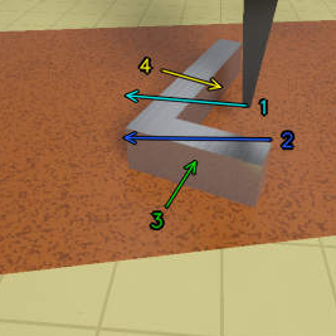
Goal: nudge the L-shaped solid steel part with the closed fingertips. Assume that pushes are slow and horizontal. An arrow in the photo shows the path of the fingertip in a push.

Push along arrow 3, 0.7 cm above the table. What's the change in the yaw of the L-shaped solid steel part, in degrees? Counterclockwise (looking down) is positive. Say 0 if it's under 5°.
0
